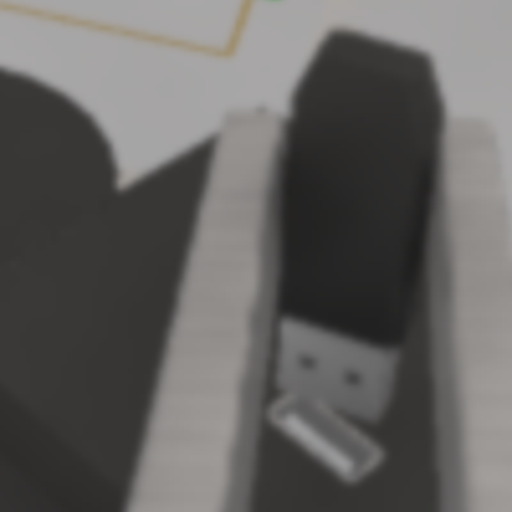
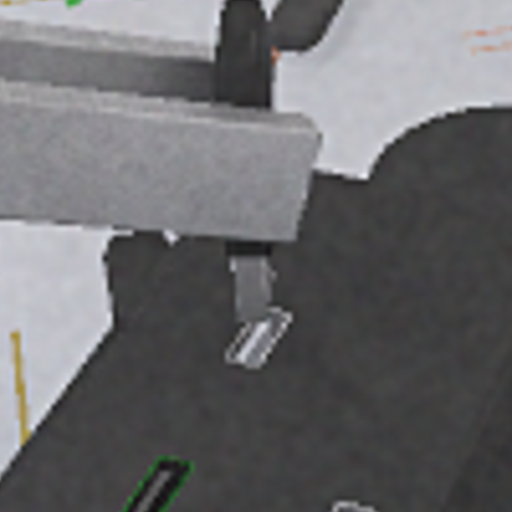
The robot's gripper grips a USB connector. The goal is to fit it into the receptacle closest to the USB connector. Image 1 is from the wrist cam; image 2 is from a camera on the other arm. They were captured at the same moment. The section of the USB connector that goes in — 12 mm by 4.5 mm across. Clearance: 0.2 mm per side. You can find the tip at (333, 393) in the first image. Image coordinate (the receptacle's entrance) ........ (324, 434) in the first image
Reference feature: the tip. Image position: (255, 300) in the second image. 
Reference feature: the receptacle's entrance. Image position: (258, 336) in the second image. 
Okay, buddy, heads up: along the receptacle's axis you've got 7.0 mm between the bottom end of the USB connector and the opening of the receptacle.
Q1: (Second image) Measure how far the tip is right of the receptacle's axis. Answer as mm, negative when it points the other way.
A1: 0.0
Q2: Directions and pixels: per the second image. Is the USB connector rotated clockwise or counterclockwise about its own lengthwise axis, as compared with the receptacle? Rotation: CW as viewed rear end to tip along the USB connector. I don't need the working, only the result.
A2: counterclockwise
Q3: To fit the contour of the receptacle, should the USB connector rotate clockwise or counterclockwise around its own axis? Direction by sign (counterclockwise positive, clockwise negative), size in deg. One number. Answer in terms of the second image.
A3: -20
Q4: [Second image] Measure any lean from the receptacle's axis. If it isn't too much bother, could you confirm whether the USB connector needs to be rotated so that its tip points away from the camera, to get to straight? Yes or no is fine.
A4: Yes
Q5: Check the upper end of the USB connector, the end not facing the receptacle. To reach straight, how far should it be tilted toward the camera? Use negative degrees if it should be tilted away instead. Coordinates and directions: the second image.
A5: 4°
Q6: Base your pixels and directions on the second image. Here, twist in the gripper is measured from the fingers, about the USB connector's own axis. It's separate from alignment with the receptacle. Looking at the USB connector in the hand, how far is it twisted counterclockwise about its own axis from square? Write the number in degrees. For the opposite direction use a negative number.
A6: -20
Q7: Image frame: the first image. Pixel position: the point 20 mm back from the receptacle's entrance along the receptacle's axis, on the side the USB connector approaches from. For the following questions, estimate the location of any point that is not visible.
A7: (350, 312)
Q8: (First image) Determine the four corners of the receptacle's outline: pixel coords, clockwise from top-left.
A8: (270, 413), (299, 391), (379, 455), (350, 478)
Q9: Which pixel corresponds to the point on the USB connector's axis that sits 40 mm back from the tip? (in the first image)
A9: (368, 105)
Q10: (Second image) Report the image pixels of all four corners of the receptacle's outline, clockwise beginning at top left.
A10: (260, 308), (289, 315), (257, 365), (227, 358)
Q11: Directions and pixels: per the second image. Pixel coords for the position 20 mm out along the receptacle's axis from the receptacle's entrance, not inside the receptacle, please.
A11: (248, 230)
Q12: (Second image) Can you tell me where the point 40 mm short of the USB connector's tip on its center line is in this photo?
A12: (242, 56)
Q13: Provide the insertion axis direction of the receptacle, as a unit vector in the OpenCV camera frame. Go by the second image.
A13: [0.06, 0.70, 0.71]
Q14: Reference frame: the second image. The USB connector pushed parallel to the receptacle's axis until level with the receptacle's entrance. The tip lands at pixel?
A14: (258, 336)
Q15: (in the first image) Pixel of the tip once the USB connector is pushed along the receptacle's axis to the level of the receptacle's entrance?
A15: (324, 434)
